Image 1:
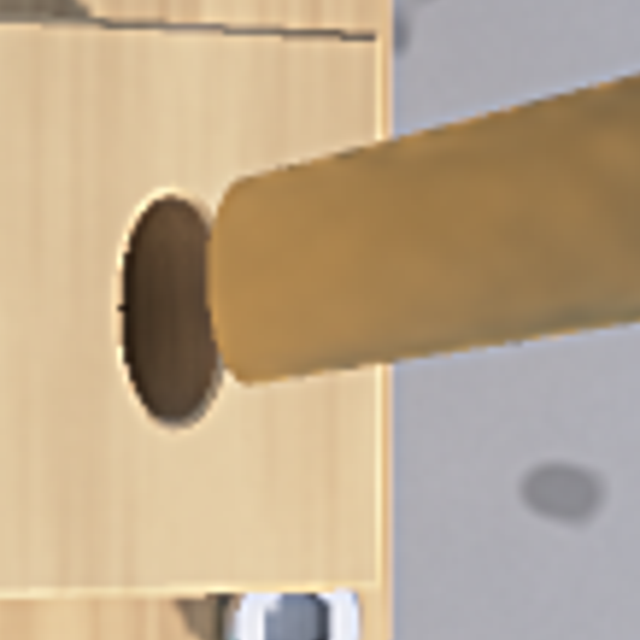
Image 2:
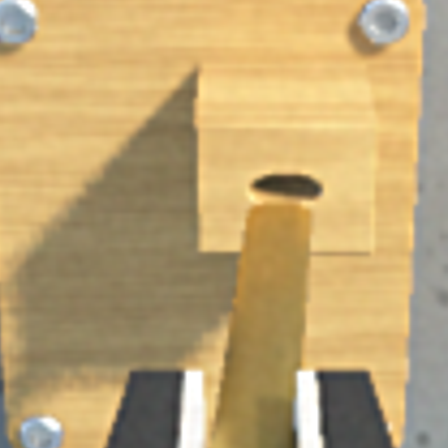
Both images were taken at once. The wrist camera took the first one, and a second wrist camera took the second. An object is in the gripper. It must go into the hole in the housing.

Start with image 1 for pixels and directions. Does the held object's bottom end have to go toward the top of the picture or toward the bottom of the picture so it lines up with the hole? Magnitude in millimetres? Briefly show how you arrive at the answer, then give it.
Tip at (245, 282), hole at (173, 308)
Gap along the axis ≈ 7.7 mm
Pushed straight in, it lands at (173, 287)
Its miss has a component of 21.3 px toward the top of the picture
Scale that way ≈ 25.14 px/mm
Offset = 21.3 / 25.14 = 0.8 mm
Answer: down, 0.8 mm
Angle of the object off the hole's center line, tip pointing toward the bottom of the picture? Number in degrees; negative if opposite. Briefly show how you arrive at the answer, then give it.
Tip at (245, 282)
30 mm back along its center line: (596, 207)
If it were straight, that would be at (587, 258)
The difference has a component of 50.9 px toward the top of the picture
At about 30.61 px/mm, that's 50.9 / 30.61 = 1.7 mm
Its rear end leans asin(1.7 / 30) = 3° that way, so its tip points toward the bottom of the picture
Answer: 3
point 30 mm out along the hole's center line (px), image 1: (489, 290)
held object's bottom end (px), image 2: (279, 213)
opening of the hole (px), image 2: (285, 190)
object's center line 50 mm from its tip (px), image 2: (258, 403)
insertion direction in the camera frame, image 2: [0.00, -0.45, 0.89]
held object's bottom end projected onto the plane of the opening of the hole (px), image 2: (278, 190)
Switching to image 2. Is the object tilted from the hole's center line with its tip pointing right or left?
right
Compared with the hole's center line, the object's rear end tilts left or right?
left
